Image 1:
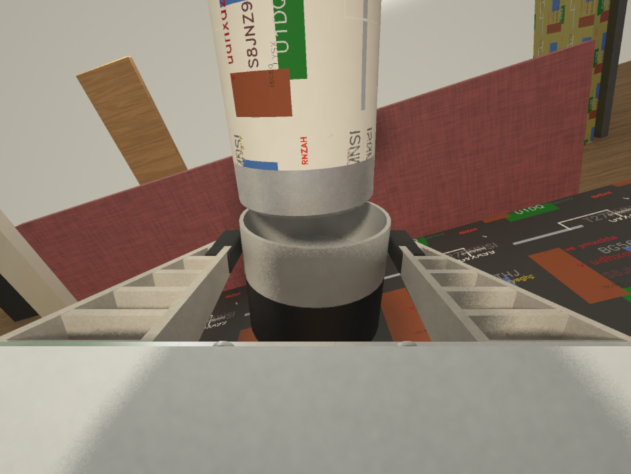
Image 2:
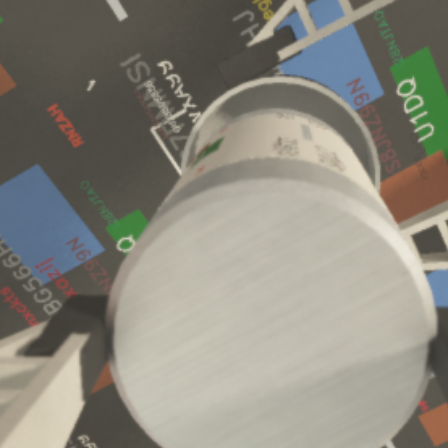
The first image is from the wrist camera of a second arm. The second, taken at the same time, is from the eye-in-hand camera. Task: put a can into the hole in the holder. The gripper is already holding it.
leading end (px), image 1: (306, 195)
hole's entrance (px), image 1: (315, 214)
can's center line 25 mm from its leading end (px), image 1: (303, 138)
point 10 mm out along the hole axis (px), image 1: (315, 193)
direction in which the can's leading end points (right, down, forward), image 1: [0.04, 0.89, 0.45]
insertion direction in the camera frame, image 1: [0.00, 0.90, 0.44]
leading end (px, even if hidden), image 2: (276, 200)
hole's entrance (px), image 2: (280, 182)
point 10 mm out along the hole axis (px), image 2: (279, 186)
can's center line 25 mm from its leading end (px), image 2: (275, 218)
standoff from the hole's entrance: 8.0 mm
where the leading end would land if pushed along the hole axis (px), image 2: (277, 196)
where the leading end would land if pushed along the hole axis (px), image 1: (306, 212)
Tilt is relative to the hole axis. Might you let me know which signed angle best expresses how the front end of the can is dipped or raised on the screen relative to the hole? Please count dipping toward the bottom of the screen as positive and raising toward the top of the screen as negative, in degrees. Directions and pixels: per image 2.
-2°
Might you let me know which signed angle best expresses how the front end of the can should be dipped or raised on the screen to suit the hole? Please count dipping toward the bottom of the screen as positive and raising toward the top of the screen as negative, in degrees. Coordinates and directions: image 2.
+2°
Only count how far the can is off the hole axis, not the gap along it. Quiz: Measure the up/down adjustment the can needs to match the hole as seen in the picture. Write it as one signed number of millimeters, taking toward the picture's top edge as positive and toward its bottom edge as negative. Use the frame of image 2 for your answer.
+4.9 mm
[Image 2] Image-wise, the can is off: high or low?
Low
